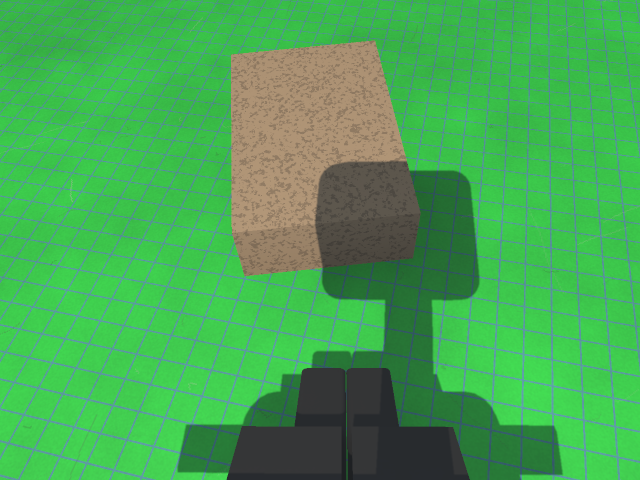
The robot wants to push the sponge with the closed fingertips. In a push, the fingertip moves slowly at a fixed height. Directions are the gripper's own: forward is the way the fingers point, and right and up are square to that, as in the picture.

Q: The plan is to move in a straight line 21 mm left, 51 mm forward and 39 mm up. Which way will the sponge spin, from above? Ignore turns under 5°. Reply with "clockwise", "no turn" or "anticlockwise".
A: clockwise
